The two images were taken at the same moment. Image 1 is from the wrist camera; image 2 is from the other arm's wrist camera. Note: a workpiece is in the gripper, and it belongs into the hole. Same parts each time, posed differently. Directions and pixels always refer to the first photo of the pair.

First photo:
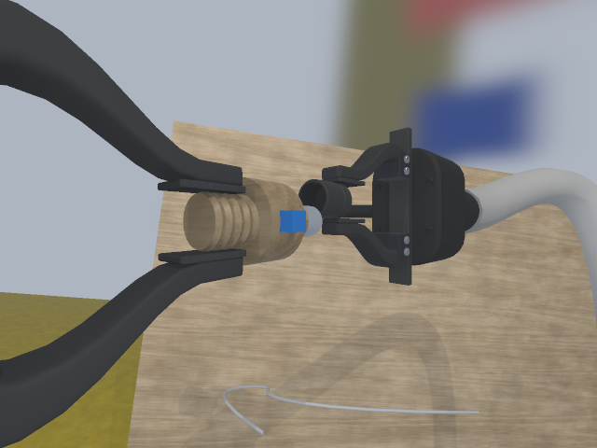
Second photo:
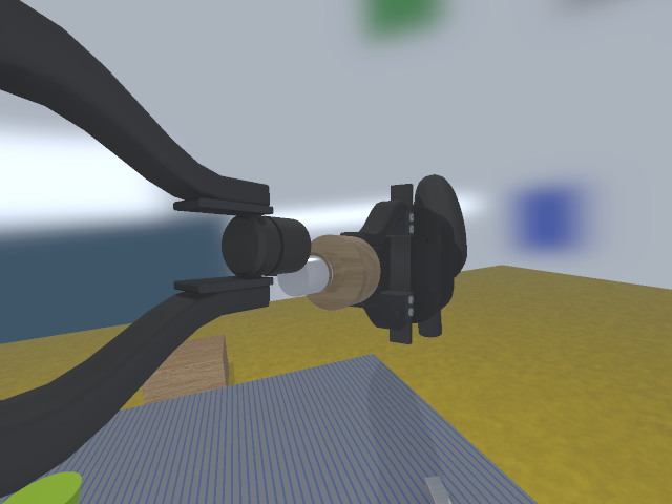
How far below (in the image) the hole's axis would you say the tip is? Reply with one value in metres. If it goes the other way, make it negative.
+0.0114
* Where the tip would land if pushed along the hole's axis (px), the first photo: [311, 221]
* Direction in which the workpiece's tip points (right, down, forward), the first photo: [0.63, 0.00, 0.78]

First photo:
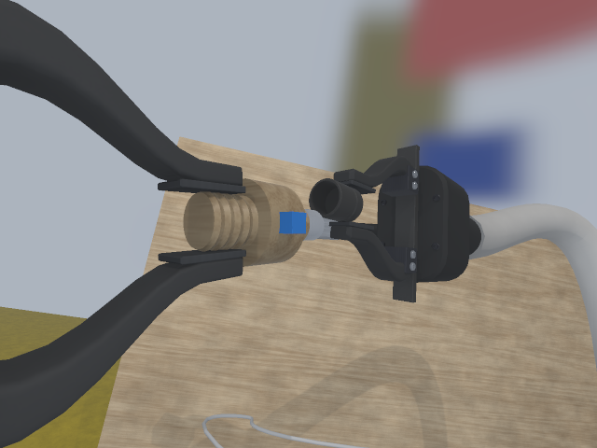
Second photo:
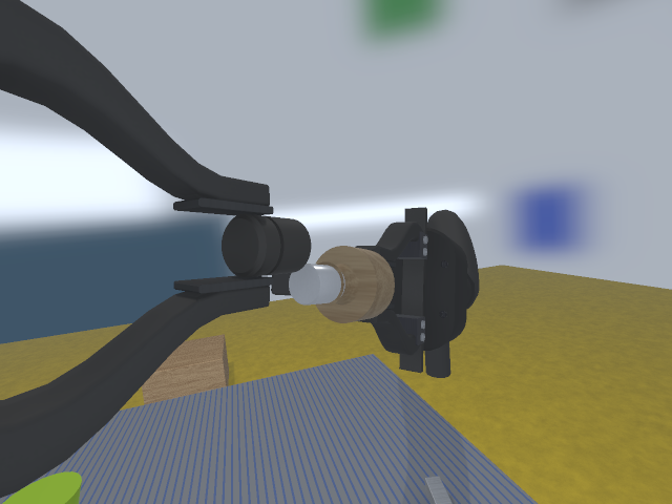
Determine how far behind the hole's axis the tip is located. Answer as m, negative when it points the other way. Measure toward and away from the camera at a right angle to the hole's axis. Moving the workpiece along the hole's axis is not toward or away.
+0.0016
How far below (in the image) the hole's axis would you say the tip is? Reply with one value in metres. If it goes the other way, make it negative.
+0.0148
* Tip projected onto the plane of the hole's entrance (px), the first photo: [314, 225]
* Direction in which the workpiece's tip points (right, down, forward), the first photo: [0.64, 0.03, 0.76]

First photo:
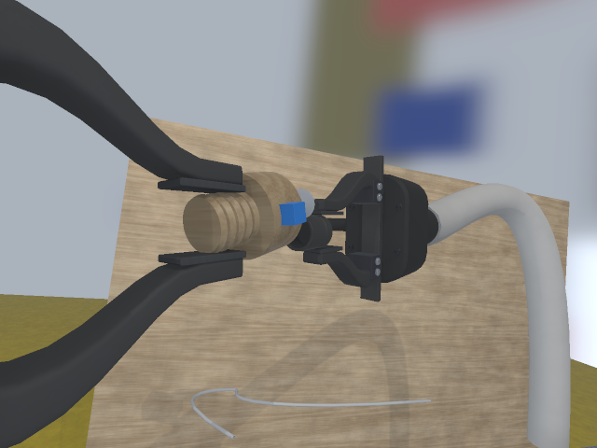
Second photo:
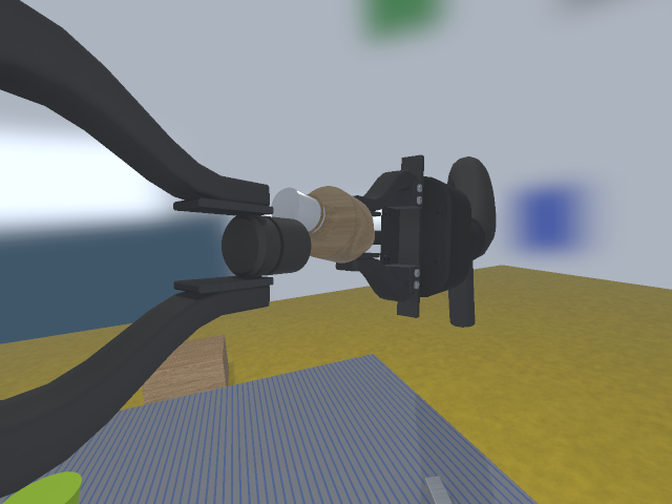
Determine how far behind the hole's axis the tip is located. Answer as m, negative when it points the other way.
-0.0056
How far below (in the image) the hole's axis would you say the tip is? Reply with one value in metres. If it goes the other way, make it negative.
-0.0153
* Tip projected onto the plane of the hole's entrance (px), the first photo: [305, 203]
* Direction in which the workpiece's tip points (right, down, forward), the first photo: [0.55, -0.17, 0.82]

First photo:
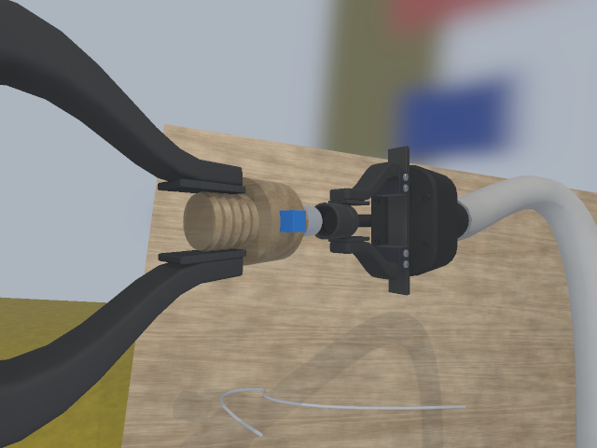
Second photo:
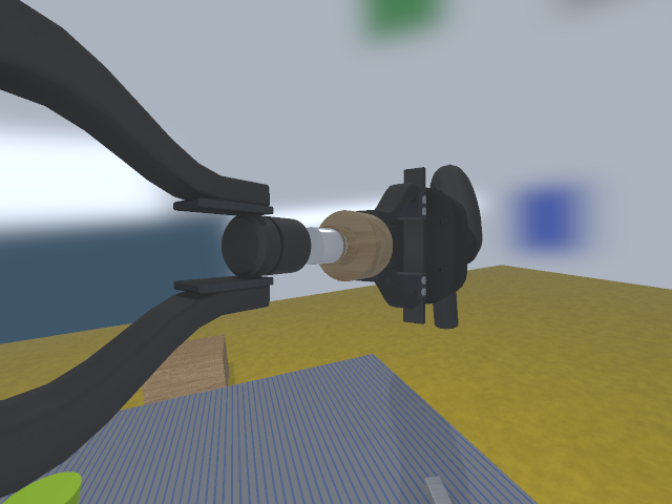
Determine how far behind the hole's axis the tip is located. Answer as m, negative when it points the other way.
0.0000
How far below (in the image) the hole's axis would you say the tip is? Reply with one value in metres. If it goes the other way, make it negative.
0.0000
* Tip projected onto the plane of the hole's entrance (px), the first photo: [323, 221]
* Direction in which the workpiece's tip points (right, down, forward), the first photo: [0.63, 0.00, 0.78]

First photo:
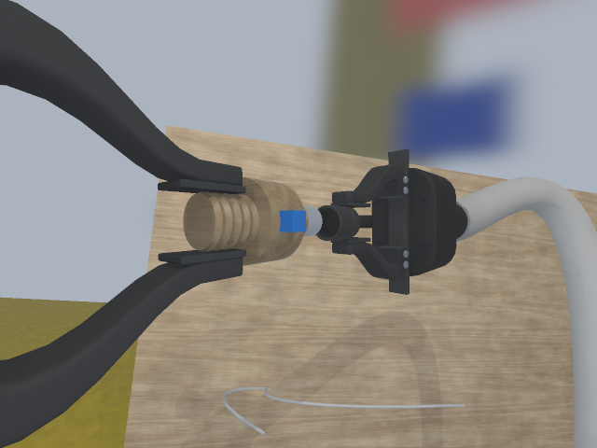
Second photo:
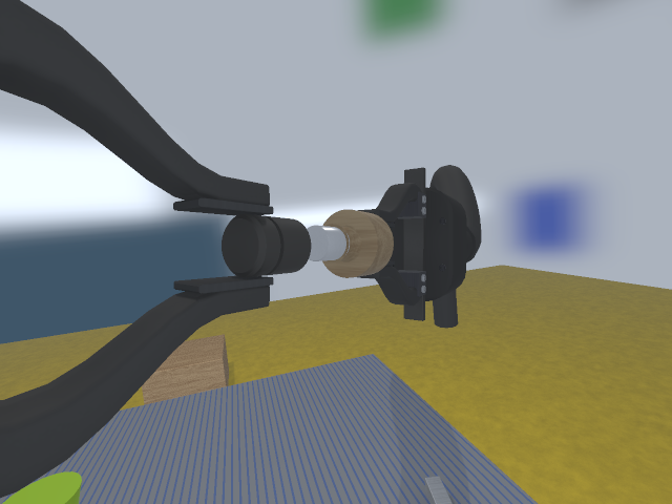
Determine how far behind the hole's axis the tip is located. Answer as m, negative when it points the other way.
-0.0018
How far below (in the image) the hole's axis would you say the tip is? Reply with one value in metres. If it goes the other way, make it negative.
-0.0010
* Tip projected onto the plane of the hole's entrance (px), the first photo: [328, 221]
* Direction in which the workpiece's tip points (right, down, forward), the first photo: [0.63, 0.00, 0.78]
